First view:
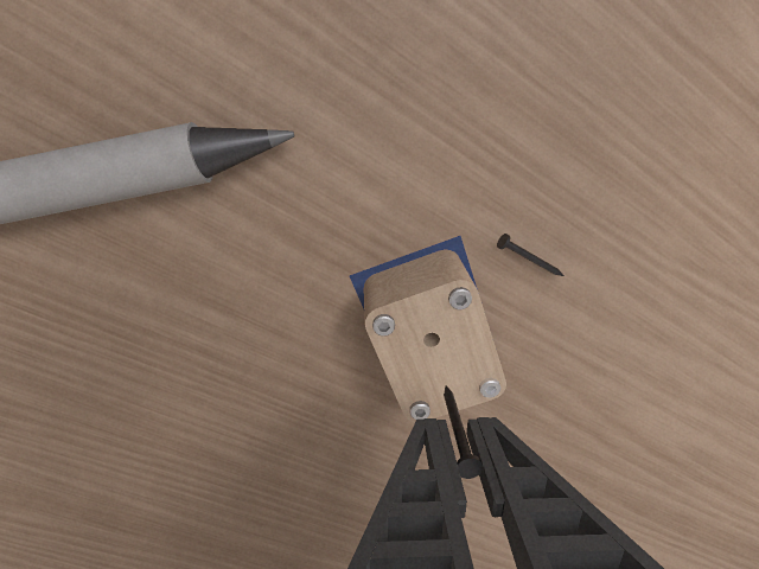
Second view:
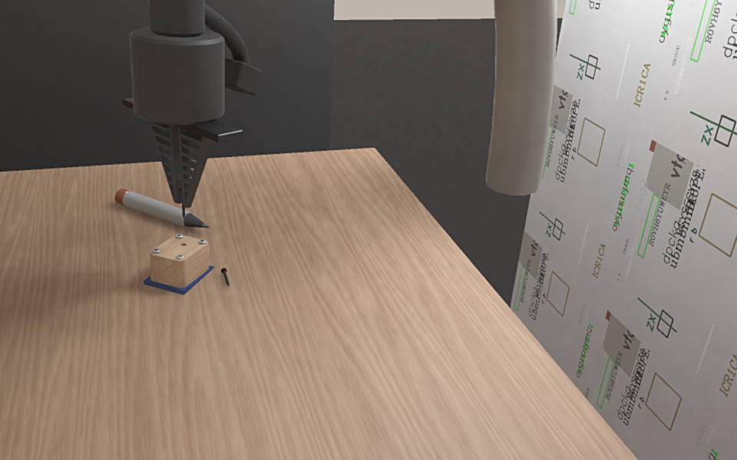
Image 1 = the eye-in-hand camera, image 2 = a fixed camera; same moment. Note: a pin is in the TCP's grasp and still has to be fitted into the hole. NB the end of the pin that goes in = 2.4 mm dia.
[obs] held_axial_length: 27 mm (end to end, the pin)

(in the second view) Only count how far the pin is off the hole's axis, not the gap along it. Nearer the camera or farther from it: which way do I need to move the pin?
Nearer the camera.

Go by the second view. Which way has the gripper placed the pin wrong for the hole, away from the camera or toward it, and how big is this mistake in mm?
Away from the camera, 0.6 mm.

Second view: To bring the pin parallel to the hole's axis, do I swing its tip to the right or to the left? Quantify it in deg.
0°

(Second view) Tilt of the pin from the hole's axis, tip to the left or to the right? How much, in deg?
0°

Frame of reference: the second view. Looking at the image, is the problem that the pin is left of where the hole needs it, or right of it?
It's right of it.

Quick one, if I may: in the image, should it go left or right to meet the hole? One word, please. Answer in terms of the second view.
left
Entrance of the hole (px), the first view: (431, 339)
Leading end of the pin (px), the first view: (445, 385)
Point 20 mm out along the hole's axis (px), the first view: (443, 379)
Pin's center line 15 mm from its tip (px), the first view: (457, 426)
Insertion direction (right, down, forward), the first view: [-0.05, -0.41, 0.91]
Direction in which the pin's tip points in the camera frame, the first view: [-0.04, -0.41, 0.91]
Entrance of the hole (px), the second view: (183, 244)
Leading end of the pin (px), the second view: (183, 218)
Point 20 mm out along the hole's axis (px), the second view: (183, 223)
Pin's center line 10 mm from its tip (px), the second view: (183, 208)
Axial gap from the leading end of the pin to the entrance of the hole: 24.0 mm
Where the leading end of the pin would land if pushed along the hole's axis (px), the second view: (184, 244)
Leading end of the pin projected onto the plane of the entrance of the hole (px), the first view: (431, 336)

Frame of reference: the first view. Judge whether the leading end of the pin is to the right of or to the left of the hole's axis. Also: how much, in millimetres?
0.3 mm right
